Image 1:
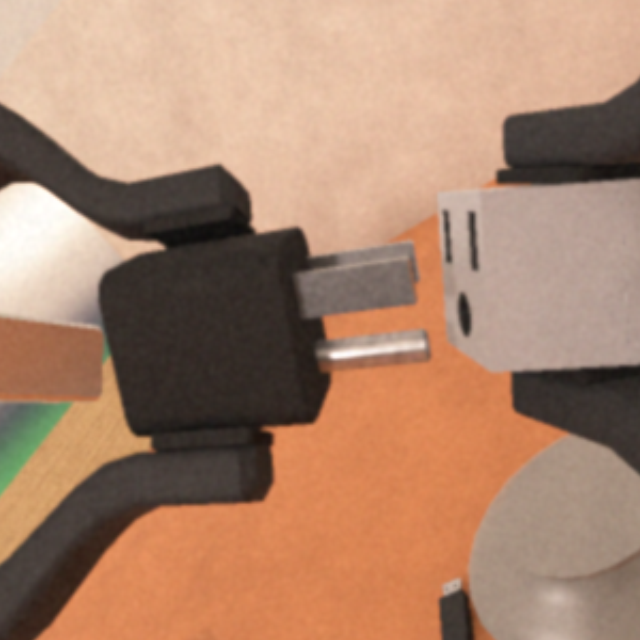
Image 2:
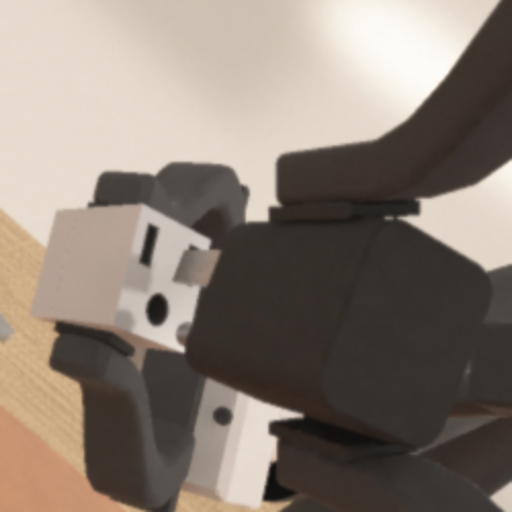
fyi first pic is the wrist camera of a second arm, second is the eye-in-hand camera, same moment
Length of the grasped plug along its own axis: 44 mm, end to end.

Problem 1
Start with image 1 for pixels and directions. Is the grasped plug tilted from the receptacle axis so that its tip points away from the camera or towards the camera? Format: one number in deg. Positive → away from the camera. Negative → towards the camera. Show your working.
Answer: If it were straight, the grasped plug would be seen about 78° from end-on
It's seen about 93° from end-on
Its tail end leans 93 - 78 = 15° away from the camera, so its tip points towards the camera
Answer: -15

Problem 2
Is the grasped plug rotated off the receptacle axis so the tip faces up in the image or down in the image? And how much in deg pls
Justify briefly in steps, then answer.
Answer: Tip at [422, 305]
30 mm back along its center line: [221, 330]
If it were straight, that would be at [210, 318]
The difference has a component of 13.6 px down in the image
At about 6.7 px/mm, that's 13.6 / 6.7 = 2.0 mm
Its tail end leans asin(2.0 / 30) = 4° that way, so its tip points up in the image
Answer: 4° up

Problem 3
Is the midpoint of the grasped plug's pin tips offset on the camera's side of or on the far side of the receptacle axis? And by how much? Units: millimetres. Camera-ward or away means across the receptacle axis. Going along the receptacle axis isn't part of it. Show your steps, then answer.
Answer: Image 1: tip at [422, 305], receptacle at [461, 274]
Image 2: tip at [196, 304], receptacle at [164, 280]
Let g be the gap along the axis, d the offset away from image 1's camera, and s the offset downward in image 1
s ≈ 4.0 mm
In image 1 it looks 5.6 mm out along the axis: 0.96 g + 0.26 d = 5.6
In image 2 it looks 6.0 mm out along the axis: 0.77 g - 0.64 d - 0.08 s = 6.0
Solving: g = 6.4 mm, d = -2.2 mm
Answer: 2.2 mm to the camera's side

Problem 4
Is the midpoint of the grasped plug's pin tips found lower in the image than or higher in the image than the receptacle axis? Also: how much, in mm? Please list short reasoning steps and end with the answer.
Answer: Tip at [422, 305], receptacle at [461, 274]
Gap along the axis ≈ 6.4 mm
Pushed straight in, it lands at [469, 302]
Its miss has a component of 28.5 px down in the image
Scale that way ≈ 7.07 px/mm
Offset = 28.5 / 7.07 = 4.0 mm
Answer: 4.0 mm lower

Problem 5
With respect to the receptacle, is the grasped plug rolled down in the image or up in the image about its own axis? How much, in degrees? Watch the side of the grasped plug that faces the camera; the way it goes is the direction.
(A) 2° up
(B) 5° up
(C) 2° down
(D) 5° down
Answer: D

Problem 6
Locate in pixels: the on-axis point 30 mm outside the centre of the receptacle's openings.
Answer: [252, 288]

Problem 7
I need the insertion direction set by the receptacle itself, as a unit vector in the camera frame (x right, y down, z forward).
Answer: [0.99, -0.07, -0.10]

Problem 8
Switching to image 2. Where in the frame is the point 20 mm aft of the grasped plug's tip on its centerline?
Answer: [274, 316]

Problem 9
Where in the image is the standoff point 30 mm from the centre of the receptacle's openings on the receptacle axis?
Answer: [316, 287]

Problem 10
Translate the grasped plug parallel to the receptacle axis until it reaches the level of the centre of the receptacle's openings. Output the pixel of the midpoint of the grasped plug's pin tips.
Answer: [168, 302]

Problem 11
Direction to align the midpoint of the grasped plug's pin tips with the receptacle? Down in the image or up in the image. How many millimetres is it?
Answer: 4.2 mm up

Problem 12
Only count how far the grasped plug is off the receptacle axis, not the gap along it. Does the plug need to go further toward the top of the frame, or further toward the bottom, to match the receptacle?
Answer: Further toward the top
